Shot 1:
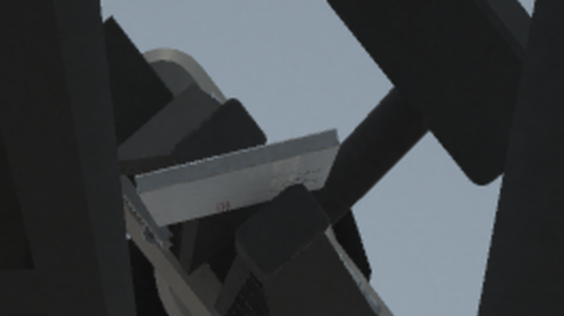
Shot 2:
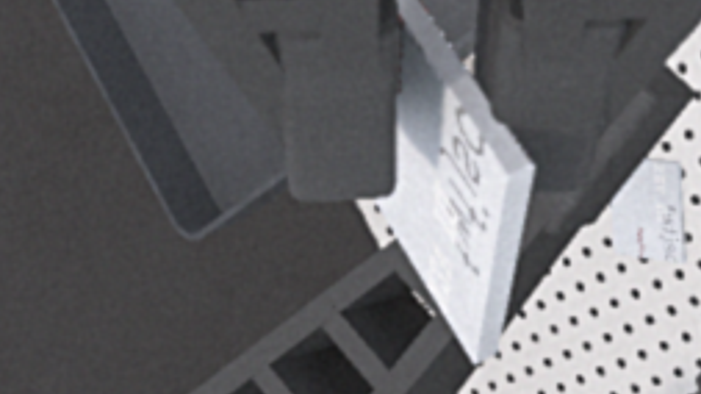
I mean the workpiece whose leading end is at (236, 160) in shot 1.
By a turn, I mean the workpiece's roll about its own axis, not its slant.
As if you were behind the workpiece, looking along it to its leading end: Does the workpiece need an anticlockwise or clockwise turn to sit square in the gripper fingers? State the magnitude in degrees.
26 degrees clockwise

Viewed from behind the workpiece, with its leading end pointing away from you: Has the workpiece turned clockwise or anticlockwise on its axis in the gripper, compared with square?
Anticlockwise

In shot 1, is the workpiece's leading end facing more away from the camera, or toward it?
Toward

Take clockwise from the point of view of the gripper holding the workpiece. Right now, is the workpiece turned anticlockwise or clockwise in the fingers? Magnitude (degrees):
26 degrees anticlockwise
